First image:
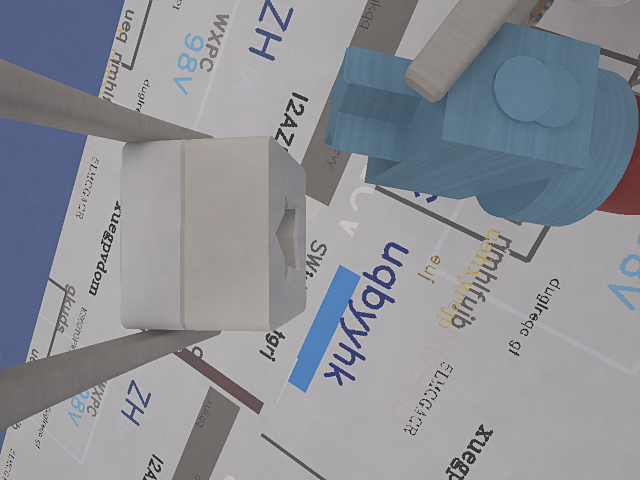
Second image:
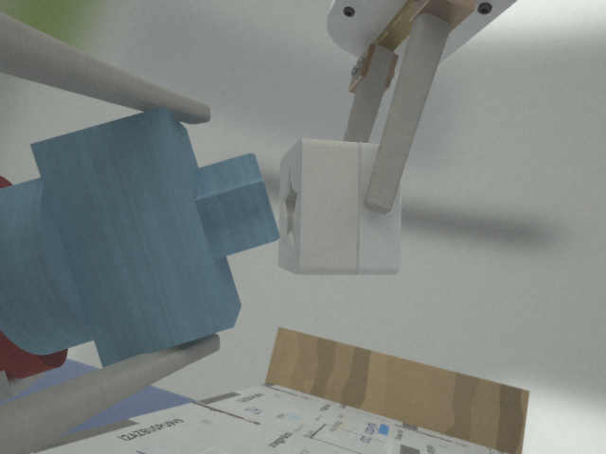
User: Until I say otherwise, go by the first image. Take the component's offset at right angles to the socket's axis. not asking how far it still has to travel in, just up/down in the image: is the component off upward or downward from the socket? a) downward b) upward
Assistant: b
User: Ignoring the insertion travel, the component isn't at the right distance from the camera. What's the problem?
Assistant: It's too far from the camera.
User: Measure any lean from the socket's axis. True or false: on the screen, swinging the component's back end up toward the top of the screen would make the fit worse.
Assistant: False
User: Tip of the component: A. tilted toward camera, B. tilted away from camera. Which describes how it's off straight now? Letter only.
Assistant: A
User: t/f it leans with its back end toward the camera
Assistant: false
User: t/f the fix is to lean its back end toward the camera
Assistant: true
